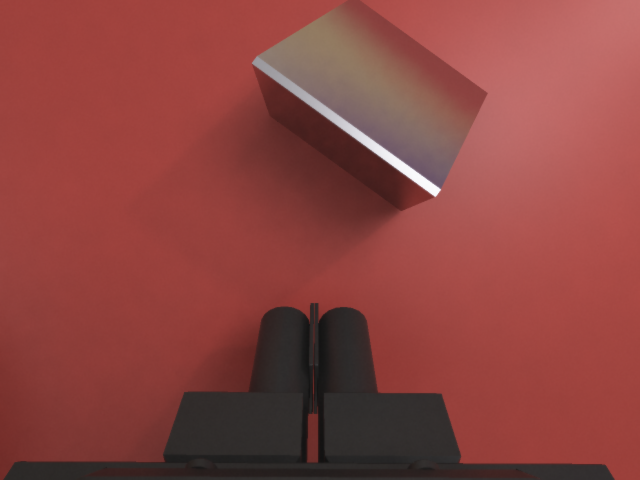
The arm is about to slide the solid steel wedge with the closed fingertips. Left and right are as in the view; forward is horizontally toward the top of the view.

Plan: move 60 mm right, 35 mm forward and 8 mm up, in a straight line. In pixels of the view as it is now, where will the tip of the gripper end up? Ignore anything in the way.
[542, 195]

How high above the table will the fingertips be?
21 mm

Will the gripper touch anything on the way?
No

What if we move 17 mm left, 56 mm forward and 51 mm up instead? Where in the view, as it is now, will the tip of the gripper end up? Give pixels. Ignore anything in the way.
[207, 31]

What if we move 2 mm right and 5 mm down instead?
[322, 323]

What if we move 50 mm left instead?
[133, 326]

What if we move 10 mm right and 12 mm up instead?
[354, 334]
